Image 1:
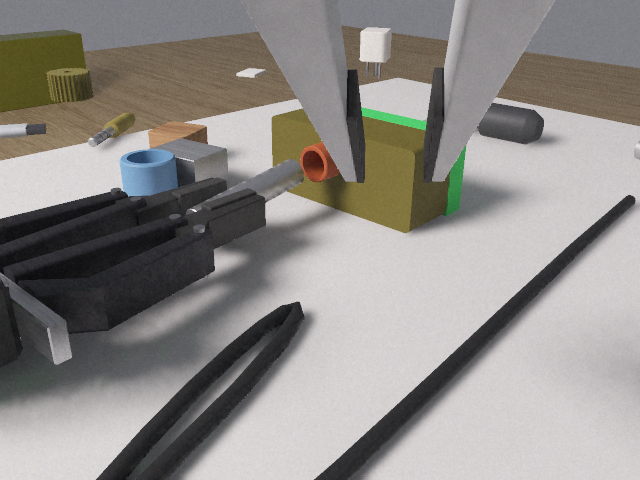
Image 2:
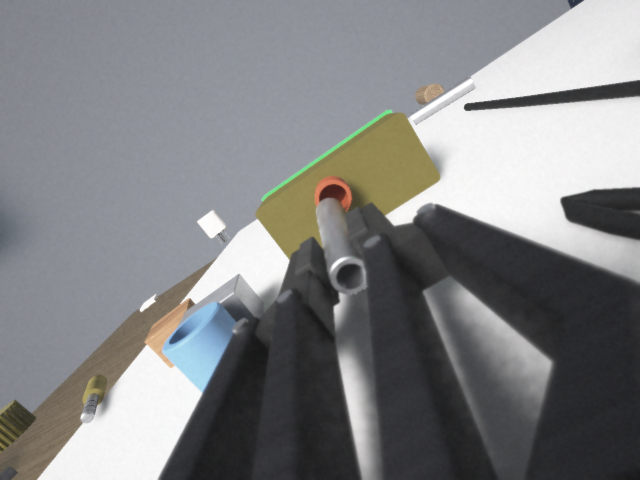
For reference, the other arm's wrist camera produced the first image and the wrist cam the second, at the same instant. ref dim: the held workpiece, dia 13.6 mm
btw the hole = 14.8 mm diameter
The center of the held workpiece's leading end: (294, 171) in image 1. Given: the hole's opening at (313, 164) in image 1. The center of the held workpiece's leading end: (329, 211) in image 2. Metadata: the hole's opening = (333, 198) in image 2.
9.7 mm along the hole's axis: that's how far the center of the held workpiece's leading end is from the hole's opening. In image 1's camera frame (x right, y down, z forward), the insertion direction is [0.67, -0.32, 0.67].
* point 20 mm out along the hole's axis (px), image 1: (285, 174)
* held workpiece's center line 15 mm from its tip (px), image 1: (273, 182)
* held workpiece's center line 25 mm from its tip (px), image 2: (335, 230)
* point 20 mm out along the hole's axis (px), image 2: (334, 208)
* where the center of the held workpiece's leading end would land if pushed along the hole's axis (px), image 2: (329, 206)
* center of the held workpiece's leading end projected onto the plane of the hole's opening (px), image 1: (307, 167)
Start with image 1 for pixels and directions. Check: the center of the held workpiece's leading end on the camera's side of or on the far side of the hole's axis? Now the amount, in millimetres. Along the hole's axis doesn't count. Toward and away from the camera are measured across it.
4.6 mm to the far side
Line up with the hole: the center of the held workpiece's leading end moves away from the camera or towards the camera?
towards
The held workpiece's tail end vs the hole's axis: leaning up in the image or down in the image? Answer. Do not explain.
down
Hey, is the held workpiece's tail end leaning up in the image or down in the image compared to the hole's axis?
down
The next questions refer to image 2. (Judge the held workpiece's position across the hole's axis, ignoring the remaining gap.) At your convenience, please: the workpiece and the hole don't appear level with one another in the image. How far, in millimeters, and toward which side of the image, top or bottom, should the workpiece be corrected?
Toward the top, 4.2 mm
